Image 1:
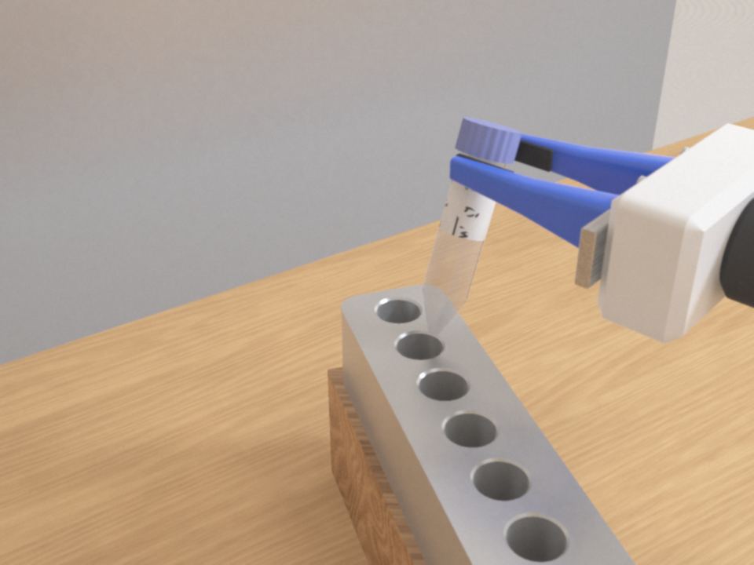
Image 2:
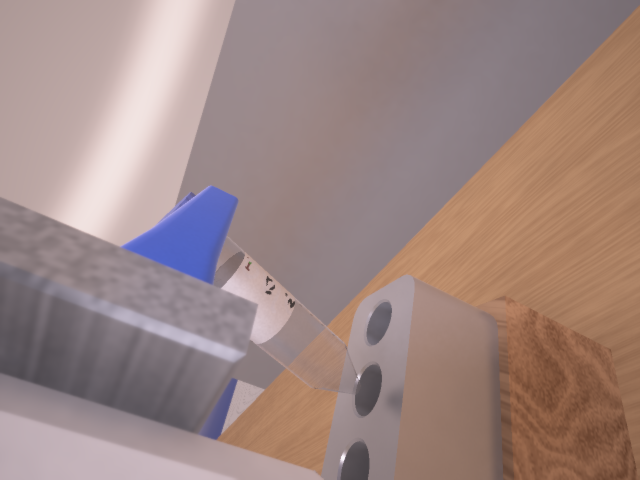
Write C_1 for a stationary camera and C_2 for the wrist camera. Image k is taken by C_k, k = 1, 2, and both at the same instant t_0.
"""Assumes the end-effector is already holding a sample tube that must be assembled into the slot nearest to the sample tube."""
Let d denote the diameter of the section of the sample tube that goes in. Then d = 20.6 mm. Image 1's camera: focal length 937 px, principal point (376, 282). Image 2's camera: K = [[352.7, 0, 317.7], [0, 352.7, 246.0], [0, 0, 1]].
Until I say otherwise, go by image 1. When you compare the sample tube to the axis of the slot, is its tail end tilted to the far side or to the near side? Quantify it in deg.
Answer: far side, 17 degrees
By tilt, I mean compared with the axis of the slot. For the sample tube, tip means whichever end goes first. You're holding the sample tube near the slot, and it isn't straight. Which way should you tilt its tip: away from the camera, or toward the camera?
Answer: away
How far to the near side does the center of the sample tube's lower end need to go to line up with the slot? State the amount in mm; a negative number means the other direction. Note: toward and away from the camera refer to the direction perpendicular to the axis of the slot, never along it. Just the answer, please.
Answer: -0.7
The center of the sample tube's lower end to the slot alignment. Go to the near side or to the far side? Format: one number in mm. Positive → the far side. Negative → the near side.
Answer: 0.7
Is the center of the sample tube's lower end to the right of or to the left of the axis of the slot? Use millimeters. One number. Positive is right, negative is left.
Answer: 6.2
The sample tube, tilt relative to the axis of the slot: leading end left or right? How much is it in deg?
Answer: left, 13 degrees
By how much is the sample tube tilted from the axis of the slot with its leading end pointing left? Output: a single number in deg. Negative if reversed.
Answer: 13
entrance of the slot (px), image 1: (419, 344)
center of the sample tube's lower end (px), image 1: (433, 332)
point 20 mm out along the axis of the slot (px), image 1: (420, 308)
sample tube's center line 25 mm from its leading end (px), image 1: (448, 280)
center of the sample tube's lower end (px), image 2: (355, 388)
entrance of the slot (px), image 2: (366, 388)
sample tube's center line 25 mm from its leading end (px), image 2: (314, 353)
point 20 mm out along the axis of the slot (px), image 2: (324, 372)
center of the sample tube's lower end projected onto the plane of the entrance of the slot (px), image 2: (372, 394)
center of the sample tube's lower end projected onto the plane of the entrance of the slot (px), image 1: (433, 346)
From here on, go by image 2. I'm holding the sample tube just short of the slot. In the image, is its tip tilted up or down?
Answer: Down
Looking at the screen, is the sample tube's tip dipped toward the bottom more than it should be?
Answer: Yes
